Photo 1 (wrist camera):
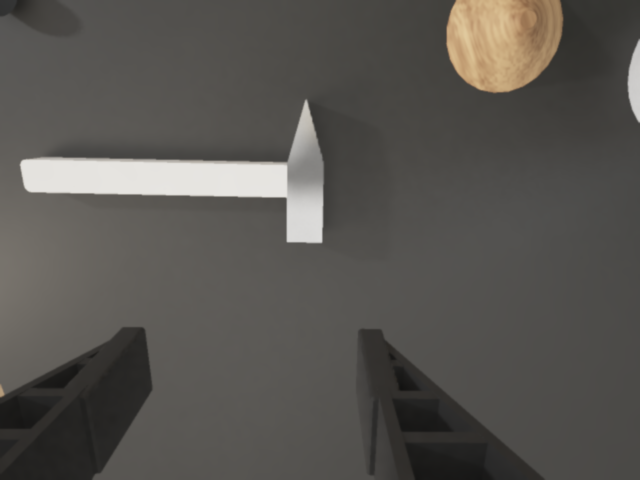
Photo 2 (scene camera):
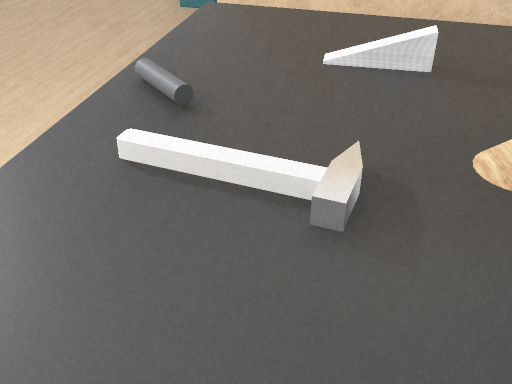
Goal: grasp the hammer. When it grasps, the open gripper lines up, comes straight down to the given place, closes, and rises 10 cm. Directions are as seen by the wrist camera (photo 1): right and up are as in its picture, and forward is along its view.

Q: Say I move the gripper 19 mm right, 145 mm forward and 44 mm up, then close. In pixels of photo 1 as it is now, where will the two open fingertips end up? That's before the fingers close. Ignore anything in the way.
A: (278, 219) and (366, 220)

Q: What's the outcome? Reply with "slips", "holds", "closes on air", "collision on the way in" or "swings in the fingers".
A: holds
